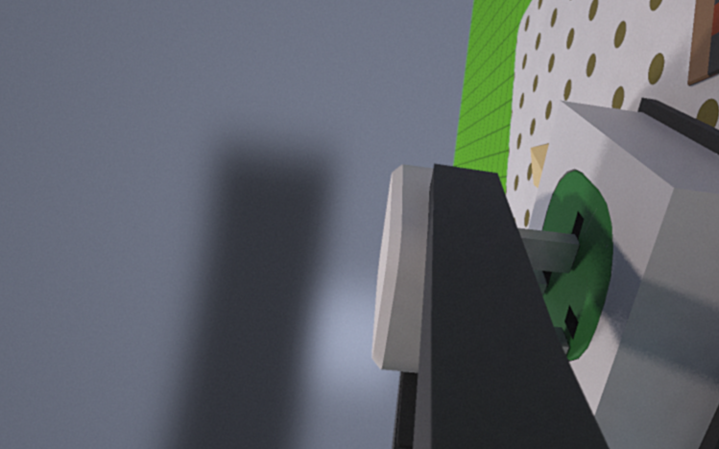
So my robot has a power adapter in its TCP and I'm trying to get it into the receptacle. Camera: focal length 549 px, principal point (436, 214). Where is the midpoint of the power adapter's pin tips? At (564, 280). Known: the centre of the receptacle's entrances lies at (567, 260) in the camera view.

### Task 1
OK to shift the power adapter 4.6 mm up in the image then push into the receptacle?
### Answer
No. Roll the power adapter 8° counterclockwise, as seen from its rear end. Then make that move, and push it straight in.
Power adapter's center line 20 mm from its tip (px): (481, 271)
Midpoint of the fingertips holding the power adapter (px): (446, 259)
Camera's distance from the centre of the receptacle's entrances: 13.2 cm
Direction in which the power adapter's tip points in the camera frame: [0.99, 0.12, 0.12]
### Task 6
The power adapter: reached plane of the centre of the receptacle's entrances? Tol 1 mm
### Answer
Yes
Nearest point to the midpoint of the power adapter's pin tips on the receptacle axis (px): (567, 260)
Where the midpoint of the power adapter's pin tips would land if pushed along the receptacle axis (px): (565, 280)
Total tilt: 0°
